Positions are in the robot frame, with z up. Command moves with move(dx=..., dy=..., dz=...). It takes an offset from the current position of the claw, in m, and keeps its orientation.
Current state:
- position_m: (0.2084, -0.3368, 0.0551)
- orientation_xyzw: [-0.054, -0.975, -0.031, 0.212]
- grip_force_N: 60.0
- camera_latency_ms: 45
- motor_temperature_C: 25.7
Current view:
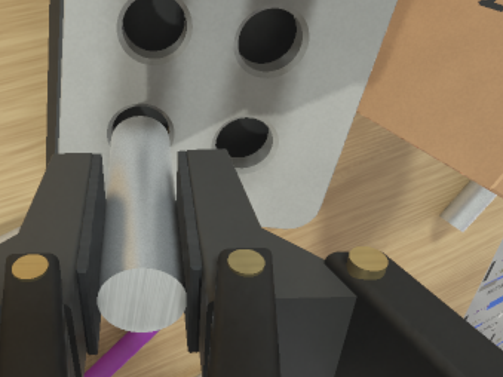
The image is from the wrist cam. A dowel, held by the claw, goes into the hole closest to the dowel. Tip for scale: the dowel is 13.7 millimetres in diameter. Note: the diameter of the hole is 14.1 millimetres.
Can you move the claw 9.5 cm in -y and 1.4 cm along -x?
move(dx=-0.0140, dy=-0.0950, dz=0.0000)

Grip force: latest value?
60.0 N
